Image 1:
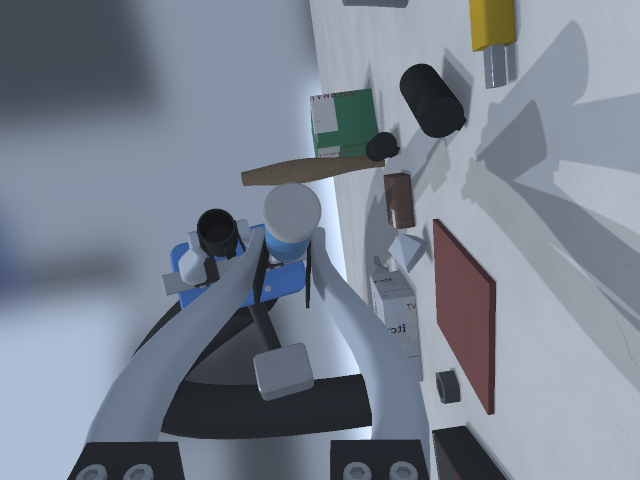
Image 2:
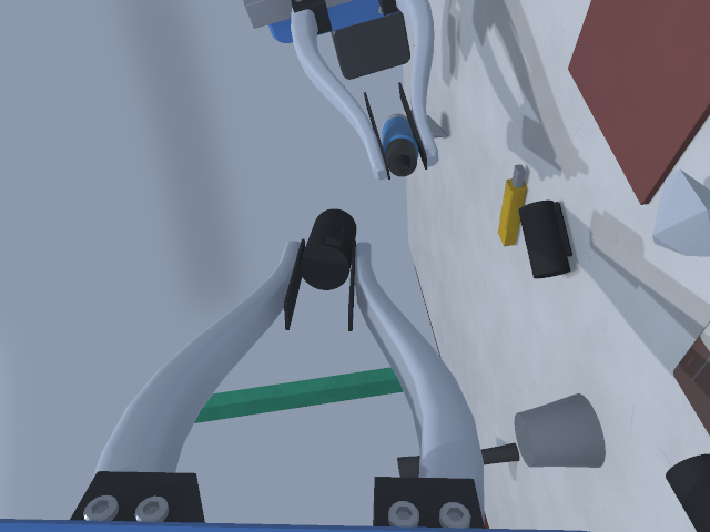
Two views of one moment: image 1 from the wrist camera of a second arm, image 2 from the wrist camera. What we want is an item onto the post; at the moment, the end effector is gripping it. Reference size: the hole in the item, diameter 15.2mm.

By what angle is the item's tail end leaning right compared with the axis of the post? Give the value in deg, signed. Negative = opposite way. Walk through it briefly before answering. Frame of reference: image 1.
Leading end at [216, 226]
30 mm back along its center line: [220, 239]
If it were straight, that would be at [222, 238]
The difference has a component of 2.0 px left
At about 1.97 px/mm, that's 2.0 / 1.97 = 1.0 mm
Its tail end leans asin(1.0 / 30) = 2° that way, so its leading end points right
So: -2
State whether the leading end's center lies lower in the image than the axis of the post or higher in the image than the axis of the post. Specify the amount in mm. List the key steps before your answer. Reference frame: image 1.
Leading end at [216, 226], post at [285, 251]
Gap along the axis ≈ 12.3 mm
Pushed straight on, it lands at [212, 220]
Its miss has a component of 29.9 px up in the image
Scale that way ≈ 2.28 px/mm
Offset = 29.9 / 2.28 = 13.1 mm
So: Higher, 13.1 mm
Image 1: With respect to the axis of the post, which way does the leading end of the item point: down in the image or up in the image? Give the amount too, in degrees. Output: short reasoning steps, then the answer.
Leading end at [216, 226]
30 mm back along its center line: [220, 239]
If it were straight, that would be at [222, 238]
The difference has a component of 0.7 px down in the image
At about 1.9 px/mm, that's 0.7 / 1.9 = 0.4 mm
Its tail end leans asin(0.4 / 30) = 1° that way, so its leading end points up in the image
So: Up, 1°
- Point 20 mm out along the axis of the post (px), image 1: [284, 258]
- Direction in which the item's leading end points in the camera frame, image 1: [0.15, -0.21, -0.97]
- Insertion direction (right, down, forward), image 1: [0.11, -0.20, -0.97]
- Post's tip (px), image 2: [403, 169]
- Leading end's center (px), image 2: [335, 228]
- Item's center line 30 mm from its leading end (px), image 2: [326, 262]
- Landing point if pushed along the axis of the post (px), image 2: [337, 216]
